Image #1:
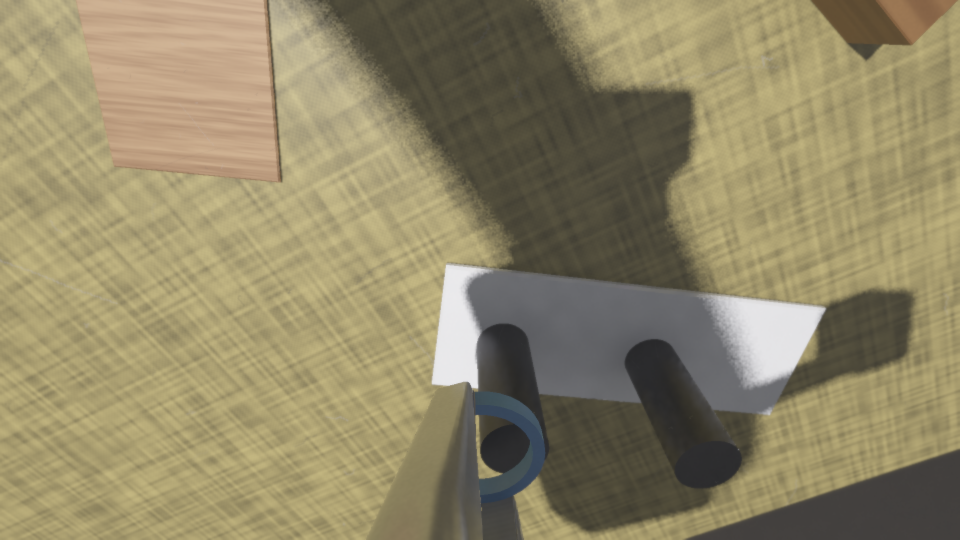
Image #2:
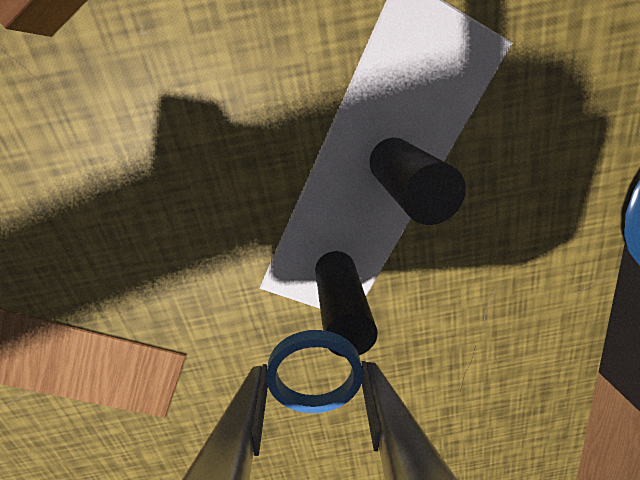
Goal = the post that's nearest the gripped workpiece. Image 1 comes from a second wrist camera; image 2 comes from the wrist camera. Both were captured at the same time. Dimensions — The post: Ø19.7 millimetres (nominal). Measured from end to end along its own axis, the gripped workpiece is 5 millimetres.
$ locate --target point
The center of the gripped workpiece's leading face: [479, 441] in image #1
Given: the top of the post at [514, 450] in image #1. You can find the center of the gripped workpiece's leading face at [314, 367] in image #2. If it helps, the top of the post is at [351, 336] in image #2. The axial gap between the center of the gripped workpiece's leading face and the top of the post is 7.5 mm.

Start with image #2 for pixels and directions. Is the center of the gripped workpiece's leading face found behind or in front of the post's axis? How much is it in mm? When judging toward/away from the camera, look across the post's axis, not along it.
Behind, 4.5 mm

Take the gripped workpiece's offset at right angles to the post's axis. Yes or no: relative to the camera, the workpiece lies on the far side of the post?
Yes

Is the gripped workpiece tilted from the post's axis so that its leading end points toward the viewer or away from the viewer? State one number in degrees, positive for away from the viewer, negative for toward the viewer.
1.0

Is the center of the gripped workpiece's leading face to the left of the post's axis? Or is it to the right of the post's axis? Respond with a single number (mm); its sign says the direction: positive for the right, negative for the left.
-14.6

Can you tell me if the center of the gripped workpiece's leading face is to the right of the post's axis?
No

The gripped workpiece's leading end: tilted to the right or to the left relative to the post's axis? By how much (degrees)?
Right, 1.9 deg
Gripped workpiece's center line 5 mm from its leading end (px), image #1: [480, 456]
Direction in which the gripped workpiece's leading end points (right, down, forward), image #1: [-0.04, -0.41, 0.91]
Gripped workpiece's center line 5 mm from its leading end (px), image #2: [314, 377]
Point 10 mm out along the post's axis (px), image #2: [355, 355]
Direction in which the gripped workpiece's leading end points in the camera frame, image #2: [-0.04, -0.40, 0.91]
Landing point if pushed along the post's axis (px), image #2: [313, 352]
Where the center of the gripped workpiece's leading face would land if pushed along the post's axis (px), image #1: [478, 420]
